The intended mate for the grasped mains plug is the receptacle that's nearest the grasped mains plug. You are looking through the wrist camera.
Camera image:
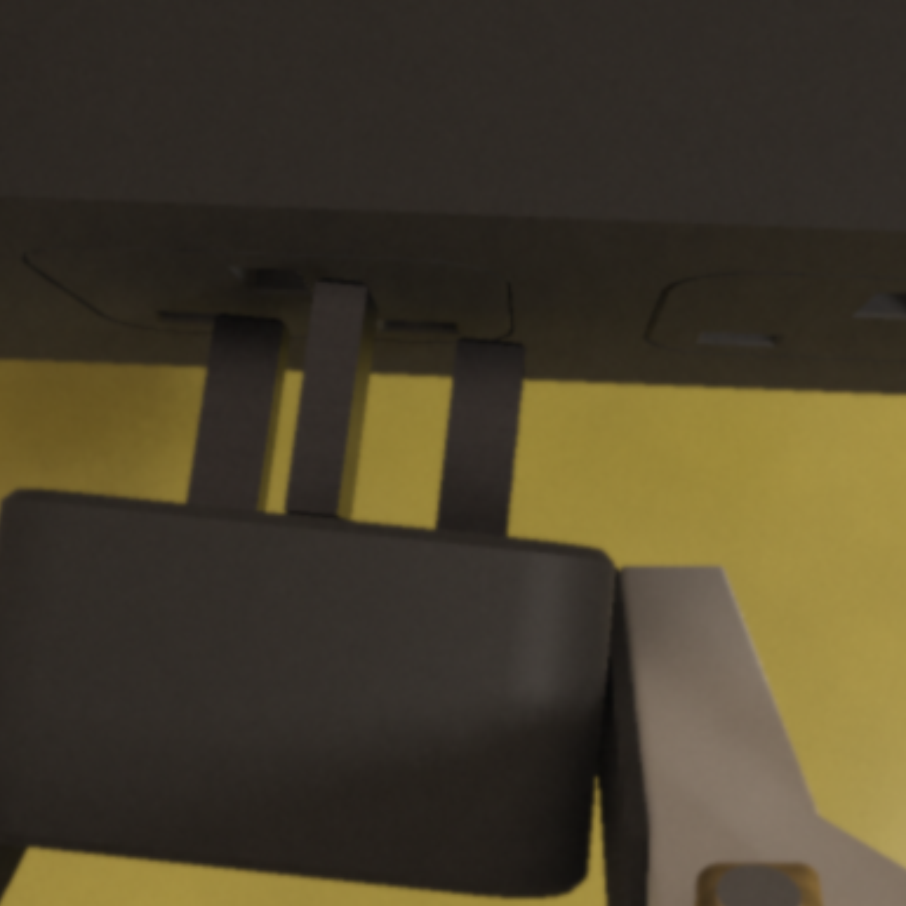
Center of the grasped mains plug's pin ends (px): [360, 309]
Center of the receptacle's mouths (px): [288, 301]
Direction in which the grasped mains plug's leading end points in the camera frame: [0.10, -0.97, 0.22]
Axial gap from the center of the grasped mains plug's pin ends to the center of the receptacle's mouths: 2 mm
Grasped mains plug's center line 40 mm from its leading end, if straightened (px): [325, 806]
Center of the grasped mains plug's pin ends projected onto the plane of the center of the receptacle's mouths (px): [362, 285]
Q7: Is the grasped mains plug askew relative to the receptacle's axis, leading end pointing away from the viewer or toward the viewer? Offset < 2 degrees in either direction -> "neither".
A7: neither
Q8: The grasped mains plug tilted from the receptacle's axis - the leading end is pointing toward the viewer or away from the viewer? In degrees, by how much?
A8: Toward, 0.8 degrees
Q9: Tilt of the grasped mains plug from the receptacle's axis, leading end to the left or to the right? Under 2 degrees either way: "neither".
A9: Right
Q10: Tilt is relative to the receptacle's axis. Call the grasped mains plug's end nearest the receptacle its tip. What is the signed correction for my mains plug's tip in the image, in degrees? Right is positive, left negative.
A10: -3.4°
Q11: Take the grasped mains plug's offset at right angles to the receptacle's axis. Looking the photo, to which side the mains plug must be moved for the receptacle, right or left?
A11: Left
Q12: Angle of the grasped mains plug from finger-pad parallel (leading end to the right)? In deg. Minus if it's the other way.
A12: 5.8
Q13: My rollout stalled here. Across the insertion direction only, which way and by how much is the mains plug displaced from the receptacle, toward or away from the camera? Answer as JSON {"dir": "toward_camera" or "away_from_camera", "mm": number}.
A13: {"dir": "toward_camera", "mm": 9}
